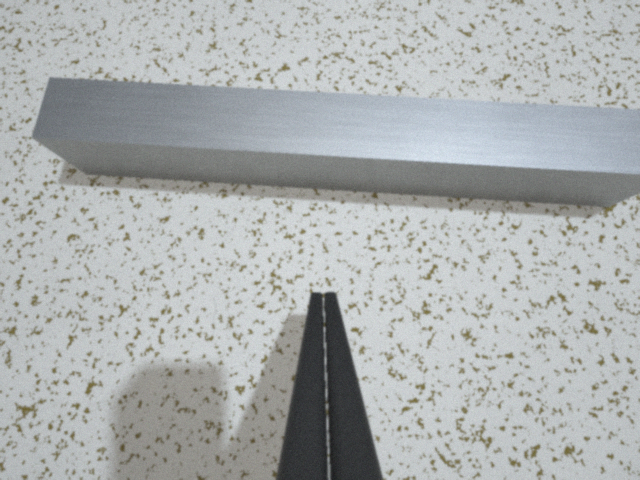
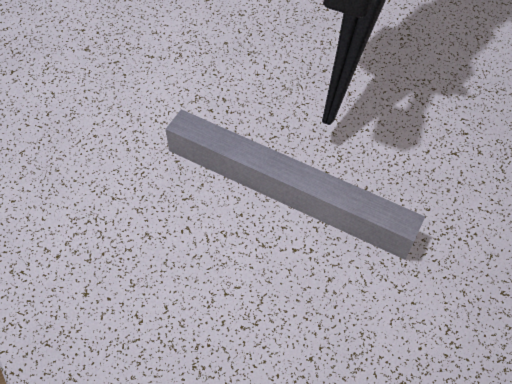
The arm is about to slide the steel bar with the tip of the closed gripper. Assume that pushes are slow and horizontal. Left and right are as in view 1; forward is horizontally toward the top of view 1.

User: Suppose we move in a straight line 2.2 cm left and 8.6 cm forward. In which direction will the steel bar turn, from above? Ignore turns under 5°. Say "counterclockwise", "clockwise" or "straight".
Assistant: clockwise

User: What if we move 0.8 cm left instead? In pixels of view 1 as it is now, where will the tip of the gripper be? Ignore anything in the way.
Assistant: (296, 310)

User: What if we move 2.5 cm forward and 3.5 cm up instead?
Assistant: (323, 192)
